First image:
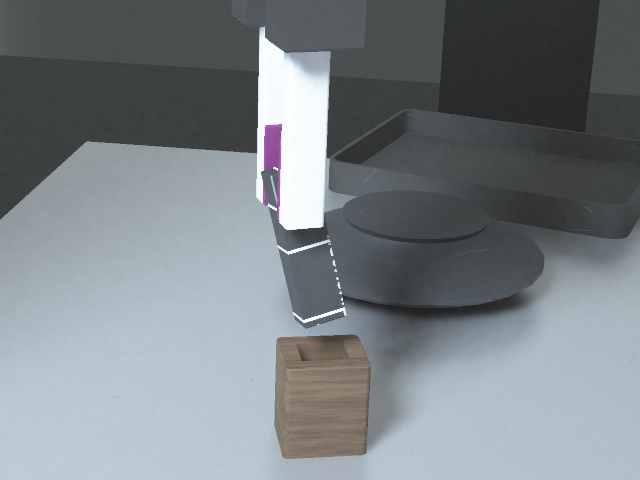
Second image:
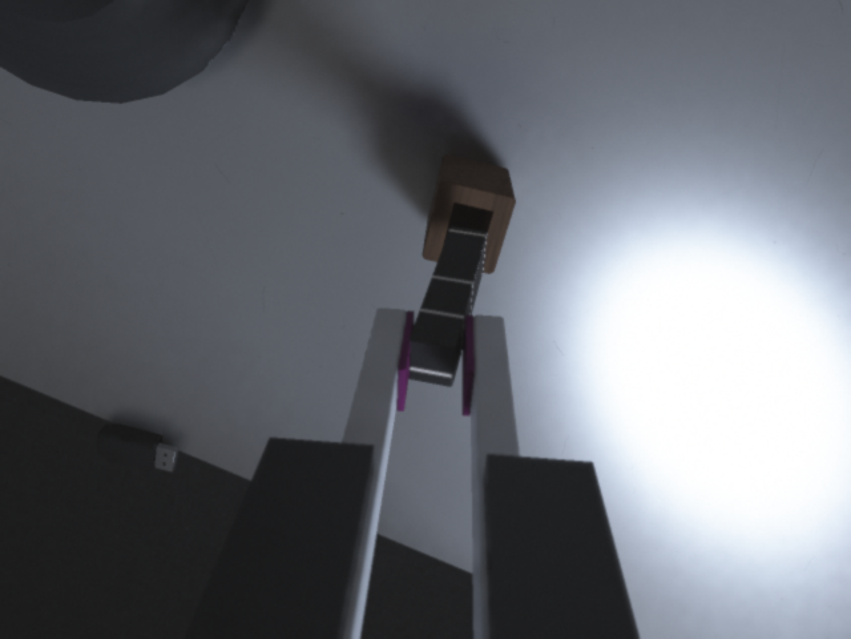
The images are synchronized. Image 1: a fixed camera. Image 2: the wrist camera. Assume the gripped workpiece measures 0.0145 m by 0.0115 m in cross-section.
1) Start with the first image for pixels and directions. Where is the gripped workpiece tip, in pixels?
(320, 318)

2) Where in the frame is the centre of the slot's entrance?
(322, 351)

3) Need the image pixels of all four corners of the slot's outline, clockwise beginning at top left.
(295, 343), (343, 342), (350, 359), (301, 361)

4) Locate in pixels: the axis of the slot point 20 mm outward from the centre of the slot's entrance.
(325, 295)

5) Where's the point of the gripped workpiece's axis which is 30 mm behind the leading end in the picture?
(301, 232)

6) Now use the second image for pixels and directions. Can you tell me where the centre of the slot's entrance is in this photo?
(467, 229)

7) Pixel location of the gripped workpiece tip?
(467, 247)

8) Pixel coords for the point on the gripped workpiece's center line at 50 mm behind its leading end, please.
(432, 359)

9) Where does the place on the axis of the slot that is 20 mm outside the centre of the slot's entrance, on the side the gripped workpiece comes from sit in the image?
(468, 254)

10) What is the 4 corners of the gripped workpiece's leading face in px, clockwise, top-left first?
(450, 225), (487, 230), (483, 268), (448, 263)

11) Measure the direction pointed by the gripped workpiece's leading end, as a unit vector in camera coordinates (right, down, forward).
[0.22, -0.63, 0.75]

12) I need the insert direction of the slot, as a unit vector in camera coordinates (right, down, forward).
[0.05, -0.47, 0.88]

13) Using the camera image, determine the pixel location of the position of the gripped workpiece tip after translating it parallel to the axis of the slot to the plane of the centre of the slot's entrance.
(467, 233)

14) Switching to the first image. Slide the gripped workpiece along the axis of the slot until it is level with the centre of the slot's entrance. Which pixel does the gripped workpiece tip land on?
(319, 351)

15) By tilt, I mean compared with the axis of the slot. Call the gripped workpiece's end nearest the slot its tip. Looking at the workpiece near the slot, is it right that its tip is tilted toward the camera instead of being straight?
Yes

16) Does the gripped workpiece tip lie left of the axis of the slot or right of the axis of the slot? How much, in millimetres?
left, 1.2 mm

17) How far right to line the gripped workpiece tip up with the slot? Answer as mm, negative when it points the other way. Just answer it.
1.2

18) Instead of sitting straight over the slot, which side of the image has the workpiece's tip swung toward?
Right

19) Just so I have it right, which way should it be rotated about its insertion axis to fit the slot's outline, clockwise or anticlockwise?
Clockwise

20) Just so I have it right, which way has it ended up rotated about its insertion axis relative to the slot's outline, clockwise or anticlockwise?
Anticlockwise
